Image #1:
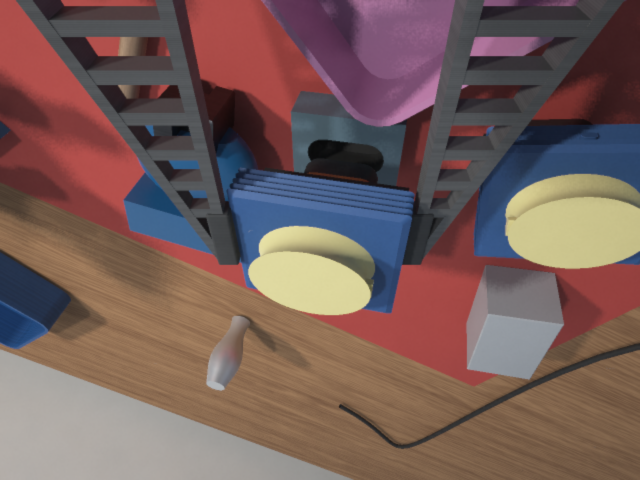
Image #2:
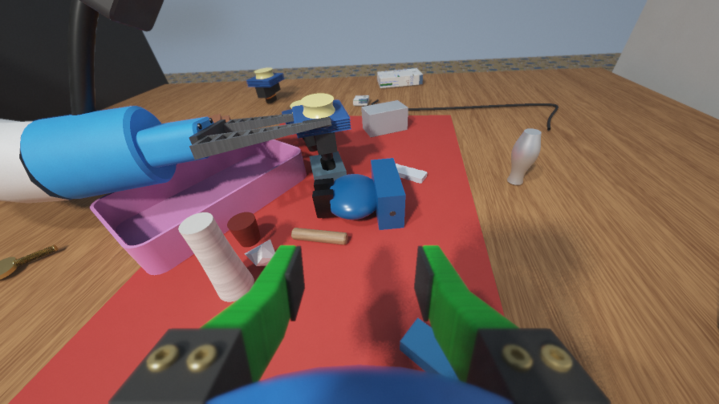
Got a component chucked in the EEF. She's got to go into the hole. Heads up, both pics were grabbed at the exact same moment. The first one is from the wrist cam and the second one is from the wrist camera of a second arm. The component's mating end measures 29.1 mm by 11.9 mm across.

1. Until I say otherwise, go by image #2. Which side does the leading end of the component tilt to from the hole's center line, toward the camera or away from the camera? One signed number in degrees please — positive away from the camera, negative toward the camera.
0
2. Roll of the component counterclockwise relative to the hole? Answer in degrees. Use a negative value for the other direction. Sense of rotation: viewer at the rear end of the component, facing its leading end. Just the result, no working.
0
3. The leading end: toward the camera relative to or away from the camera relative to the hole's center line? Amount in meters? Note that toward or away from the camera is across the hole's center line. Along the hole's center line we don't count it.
away, 0.0006 m
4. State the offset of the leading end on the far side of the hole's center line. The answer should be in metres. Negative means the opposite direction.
0.0006
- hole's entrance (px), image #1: (345, 157)
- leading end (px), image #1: (342, 172)
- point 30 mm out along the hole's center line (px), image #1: (330, 205)
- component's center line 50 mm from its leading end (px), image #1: (313, 268)
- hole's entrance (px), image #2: (327, 162)
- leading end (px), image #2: (326, 154)
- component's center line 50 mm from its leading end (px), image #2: (318, 107)
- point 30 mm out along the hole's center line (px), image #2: (323, 137)
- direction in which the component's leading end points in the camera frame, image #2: [0.07, 0.77, 0.63]
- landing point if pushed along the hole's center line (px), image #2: (327, 162)
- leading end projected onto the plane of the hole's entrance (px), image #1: (346, 157)
